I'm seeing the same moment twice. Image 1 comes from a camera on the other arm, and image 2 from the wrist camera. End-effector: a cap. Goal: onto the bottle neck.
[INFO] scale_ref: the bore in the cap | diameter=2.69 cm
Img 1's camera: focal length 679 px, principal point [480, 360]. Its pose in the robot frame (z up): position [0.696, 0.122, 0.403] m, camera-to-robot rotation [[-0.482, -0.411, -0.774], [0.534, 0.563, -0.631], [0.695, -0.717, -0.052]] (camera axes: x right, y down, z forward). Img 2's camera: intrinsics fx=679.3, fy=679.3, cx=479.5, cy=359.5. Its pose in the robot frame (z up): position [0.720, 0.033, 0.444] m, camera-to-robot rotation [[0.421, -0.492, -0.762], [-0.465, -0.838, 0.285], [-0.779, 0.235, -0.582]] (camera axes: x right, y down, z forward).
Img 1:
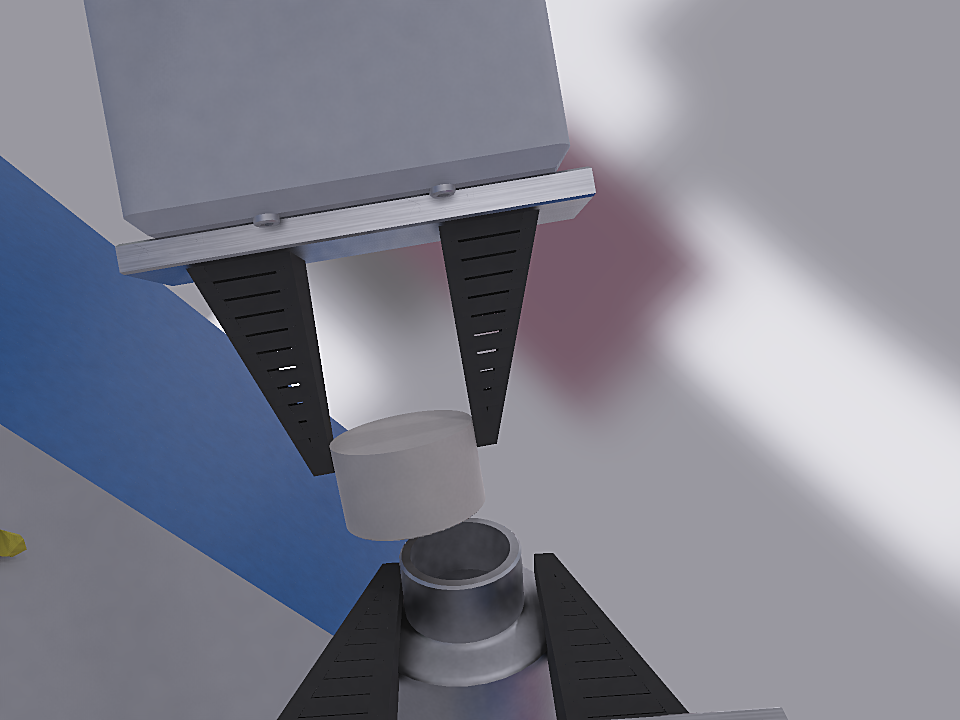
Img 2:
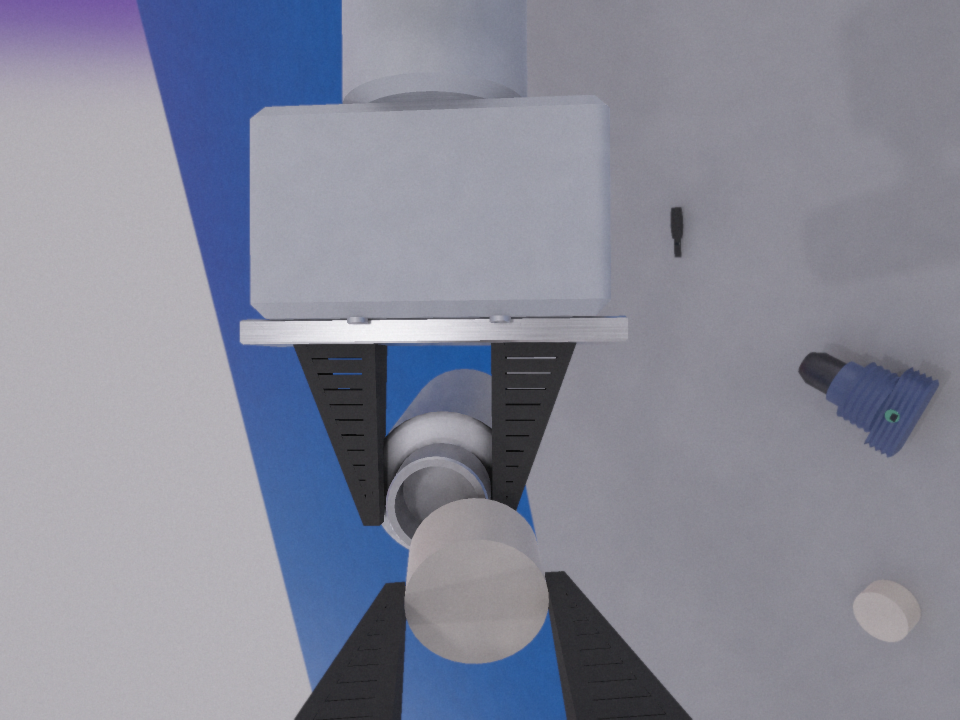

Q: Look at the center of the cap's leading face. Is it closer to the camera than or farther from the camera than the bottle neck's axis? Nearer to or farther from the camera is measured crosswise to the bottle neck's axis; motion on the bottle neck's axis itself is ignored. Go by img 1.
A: farther

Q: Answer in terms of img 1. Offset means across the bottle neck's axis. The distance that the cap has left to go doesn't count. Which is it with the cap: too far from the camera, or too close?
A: Too far from the camera, 10.8 mm.

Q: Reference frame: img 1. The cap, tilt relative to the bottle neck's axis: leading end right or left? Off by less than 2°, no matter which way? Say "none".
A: right

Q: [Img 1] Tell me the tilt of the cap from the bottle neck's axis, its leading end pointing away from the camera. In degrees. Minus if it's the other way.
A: -9

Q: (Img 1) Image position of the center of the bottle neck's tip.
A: [460, 549]

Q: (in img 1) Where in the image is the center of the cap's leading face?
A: [416, 509]

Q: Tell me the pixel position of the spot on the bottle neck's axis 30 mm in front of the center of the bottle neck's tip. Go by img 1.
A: [448, 412]

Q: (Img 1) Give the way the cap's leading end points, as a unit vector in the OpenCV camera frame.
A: [0.16, 0.97, 0.17]

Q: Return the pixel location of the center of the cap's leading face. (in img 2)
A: [474, 555]

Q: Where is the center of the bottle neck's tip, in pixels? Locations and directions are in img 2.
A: [437, 507]

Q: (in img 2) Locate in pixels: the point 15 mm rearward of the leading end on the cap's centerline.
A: [476, 595]

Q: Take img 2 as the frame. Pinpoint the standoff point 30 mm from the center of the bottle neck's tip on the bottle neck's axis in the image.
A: [418, 562]

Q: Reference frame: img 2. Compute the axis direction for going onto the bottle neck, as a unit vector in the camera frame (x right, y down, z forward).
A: [0.06, -0.14, 0.99]

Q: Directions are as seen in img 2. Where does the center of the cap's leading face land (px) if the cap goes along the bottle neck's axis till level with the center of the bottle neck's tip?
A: [475, 548]

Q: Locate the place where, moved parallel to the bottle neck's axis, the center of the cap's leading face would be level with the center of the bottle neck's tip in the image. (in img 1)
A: [418, 525]

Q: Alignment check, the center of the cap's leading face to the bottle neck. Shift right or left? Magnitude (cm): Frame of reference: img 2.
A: left, 1.11 cm

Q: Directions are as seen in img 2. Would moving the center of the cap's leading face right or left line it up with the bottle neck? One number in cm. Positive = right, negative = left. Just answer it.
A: -1.11
